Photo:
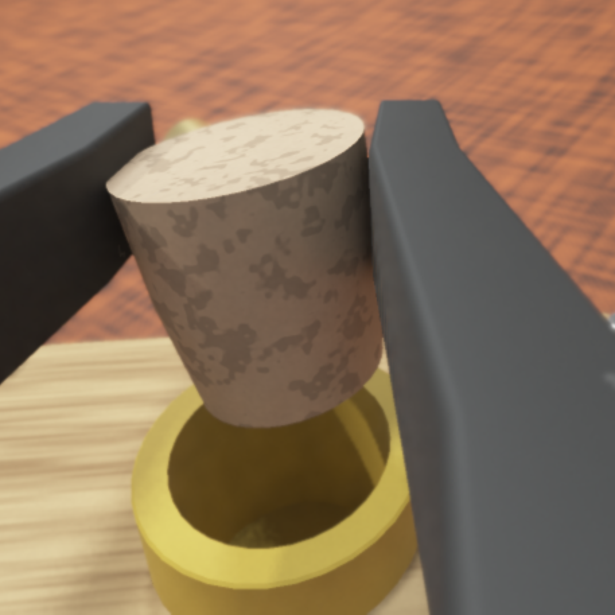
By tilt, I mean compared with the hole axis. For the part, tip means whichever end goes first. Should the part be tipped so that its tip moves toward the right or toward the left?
Its tip should move toward the left.

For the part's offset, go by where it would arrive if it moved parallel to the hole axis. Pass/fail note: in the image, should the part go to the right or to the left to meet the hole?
To the left

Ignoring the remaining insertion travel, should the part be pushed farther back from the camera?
No.

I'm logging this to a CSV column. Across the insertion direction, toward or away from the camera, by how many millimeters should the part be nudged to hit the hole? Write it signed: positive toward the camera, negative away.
3

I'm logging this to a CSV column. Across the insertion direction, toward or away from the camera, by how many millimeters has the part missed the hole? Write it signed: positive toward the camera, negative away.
-3

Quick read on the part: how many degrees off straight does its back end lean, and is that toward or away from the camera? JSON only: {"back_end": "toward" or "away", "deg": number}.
{"back_end": "away", "deg": 10}

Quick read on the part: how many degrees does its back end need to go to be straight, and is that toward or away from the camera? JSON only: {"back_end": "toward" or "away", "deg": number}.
{"back_end": "toward", "deg": 10}

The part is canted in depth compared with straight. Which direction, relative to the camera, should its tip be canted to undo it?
Away from the camera
